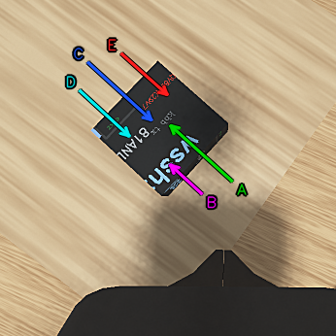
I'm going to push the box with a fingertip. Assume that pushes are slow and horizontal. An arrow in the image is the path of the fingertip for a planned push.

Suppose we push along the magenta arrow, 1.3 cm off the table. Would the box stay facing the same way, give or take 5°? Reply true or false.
false
